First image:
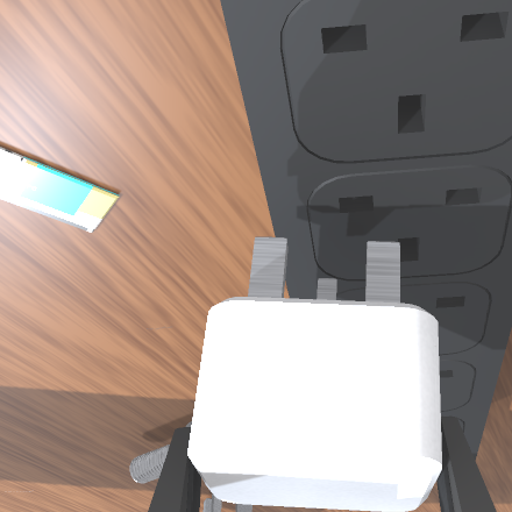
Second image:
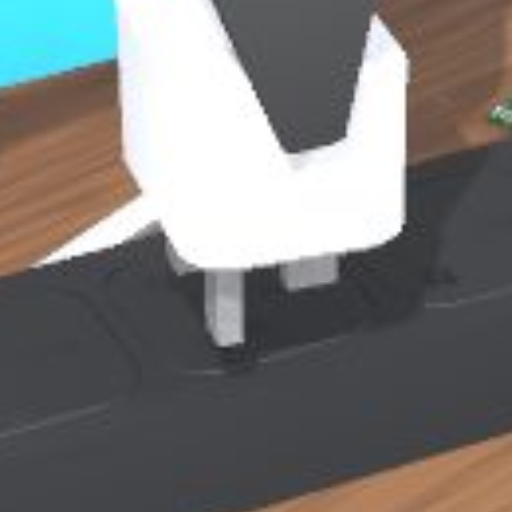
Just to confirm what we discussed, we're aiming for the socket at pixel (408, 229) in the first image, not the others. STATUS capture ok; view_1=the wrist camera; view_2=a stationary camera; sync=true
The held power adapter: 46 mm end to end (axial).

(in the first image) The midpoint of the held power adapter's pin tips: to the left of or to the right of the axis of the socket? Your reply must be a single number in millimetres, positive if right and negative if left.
-18
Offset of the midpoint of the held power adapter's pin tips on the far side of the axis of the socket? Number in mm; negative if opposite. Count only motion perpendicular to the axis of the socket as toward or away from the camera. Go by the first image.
-2
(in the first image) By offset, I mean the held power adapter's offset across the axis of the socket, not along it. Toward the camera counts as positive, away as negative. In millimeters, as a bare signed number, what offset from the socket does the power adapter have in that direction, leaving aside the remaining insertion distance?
2
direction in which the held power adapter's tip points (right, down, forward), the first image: [0.06, -0.87, 0.49]
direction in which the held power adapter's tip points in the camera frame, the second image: [-0.01, 0.74, 0.67]
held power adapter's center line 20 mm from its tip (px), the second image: [260, 174]
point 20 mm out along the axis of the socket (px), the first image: [417, 306]
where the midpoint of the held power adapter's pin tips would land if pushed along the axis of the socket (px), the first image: [326, 230]
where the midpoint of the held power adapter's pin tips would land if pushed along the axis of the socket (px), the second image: [268, 347]
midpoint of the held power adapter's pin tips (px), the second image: [262, 290]
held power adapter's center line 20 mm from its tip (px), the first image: [322, 355]
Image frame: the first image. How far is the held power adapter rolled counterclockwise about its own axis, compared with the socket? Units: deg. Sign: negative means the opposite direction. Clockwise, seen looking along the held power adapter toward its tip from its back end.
-4
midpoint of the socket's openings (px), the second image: [238, 297]
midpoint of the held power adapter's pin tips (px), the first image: [327, 268]
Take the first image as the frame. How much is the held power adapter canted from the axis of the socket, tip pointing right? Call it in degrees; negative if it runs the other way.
5
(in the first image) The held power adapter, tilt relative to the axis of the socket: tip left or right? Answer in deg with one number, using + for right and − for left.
5
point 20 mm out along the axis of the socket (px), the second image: [224, 185]
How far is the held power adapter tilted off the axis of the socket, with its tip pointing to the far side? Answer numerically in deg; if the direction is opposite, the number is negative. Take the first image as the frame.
-4
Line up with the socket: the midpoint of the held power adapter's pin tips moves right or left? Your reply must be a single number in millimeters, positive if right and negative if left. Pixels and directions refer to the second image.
-4
